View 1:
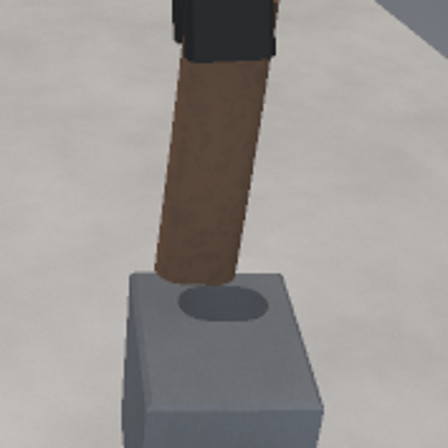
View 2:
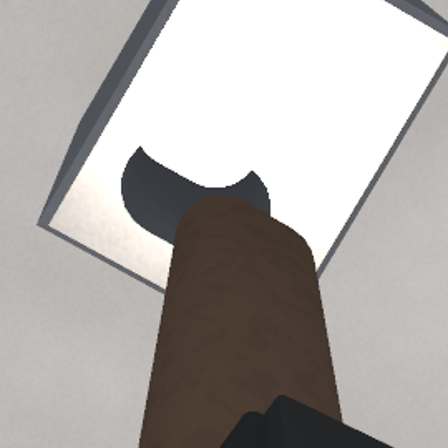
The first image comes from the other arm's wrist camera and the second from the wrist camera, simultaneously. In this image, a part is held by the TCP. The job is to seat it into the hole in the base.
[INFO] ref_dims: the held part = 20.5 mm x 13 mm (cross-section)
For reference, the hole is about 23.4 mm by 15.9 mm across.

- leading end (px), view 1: [194, 270]
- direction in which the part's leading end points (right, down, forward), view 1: [-0.06, 0.85, 0.52]
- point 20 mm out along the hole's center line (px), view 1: [230, 236]
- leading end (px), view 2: [245, 254]
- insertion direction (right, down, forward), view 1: [-0.01, 0.86, 0.52]
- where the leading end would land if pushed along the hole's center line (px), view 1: [191, 302]
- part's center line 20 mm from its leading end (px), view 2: [245, 325]

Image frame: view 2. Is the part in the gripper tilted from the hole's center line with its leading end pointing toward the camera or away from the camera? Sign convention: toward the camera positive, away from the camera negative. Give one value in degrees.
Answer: -2

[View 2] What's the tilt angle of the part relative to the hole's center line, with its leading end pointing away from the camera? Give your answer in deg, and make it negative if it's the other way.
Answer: 2
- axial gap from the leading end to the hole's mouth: 9.8 mm
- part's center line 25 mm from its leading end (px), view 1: [207, 183]
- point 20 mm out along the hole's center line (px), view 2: [195, 258]
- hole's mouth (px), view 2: [196, 198]

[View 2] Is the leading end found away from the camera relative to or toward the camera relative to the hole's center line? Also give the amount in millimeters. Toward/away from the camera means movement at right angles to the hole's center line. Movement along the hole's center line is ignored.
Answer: 4.5 mm away
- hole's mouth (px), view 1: [223, 303]
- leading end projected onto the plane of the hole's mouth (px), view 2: [242, 225]

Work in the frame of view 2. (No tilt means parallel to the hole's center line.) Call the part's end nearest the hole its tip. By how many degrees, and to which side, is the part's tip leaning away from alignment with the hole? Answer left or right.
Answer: 2 degrees, right

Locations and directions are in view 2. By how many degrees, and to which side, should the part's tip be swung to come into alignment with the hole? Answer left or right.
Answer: 2 degrees, left
